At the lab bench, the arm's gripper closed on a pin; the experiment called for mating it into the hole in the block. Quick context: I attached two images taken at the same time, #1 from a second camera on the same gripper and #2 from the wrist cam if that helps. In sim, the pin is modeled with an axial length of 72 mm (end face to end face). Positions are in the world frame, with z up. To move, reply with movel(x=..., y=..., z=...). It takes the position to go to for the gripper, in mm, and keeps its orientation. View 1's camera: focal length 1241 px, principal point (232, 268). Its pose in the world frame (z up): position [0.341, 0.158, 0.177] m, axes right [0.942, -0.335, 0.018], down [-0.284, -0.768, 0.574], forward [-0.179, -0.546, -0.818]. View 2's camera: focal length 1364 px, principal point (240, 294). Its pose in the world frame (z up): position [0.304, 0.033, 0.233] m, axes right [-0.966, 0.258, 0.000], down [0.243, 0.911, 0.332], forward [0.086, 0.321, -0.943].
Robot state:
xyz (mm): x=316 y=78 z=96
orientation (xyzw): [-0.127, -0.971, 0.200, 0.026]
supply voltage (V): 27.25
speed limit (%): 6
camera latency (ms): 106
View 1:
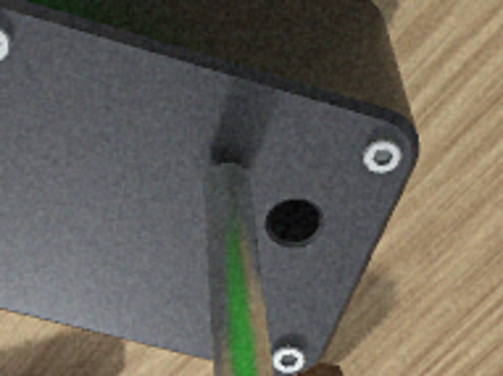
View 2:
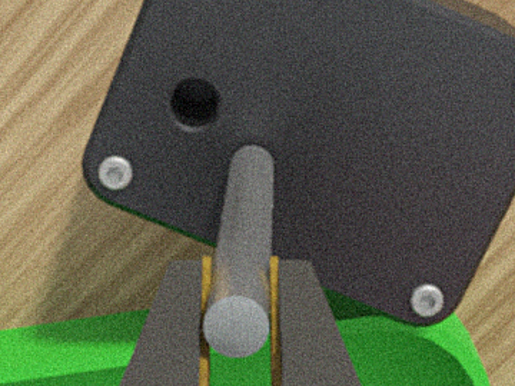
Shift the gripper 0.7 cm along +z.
movel(x=316, y=78, z=103)
